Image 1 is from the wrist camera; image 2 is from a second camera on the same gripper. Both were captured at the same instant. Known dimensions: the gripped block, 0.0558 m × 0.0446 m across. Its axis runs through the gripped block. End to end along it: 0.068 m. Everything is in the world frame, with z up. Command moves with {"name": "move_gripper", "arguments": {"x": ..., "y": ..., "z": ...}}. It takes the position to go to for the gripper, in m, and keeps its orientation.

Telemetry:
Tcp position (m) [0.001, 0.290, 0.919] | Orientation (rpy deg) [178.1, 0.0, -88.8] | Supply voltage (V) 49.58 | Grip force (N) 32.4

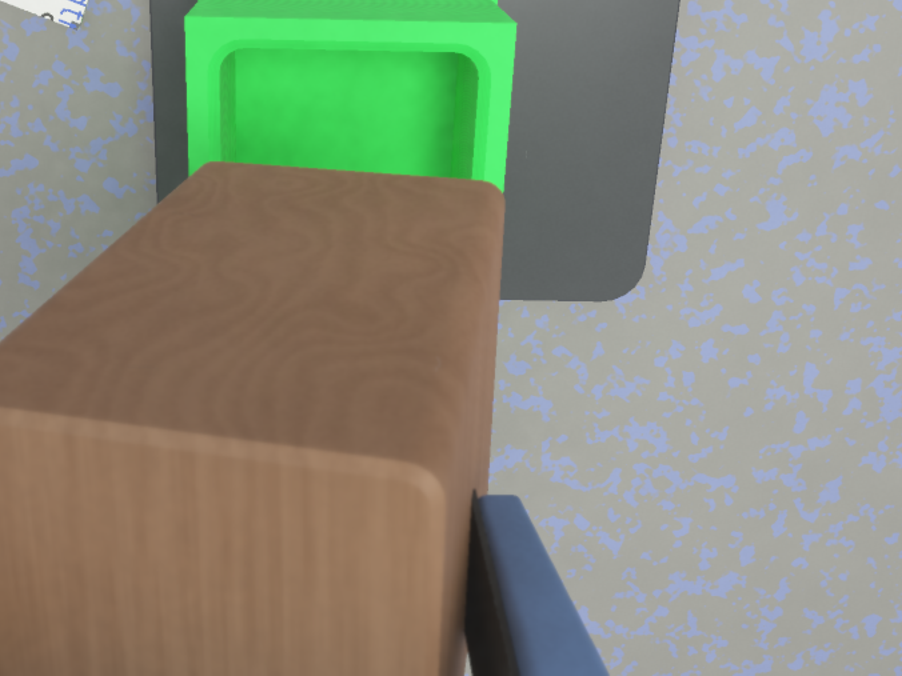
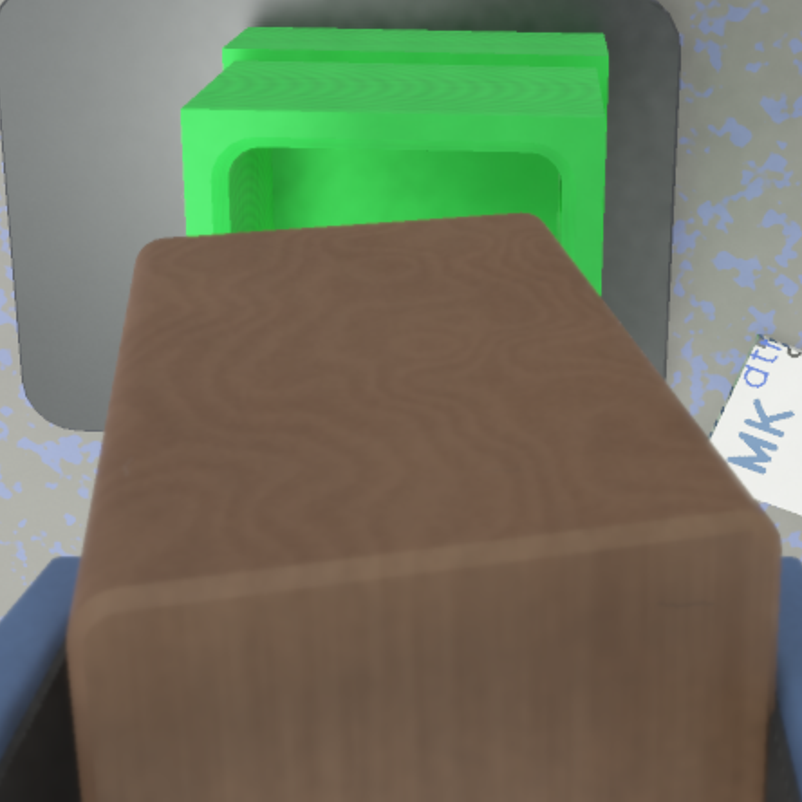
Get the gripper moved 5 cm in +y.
{"name": "move_gripper", "arguments": {"x": 0.001, "y": 0.340, "z": 0.919}}
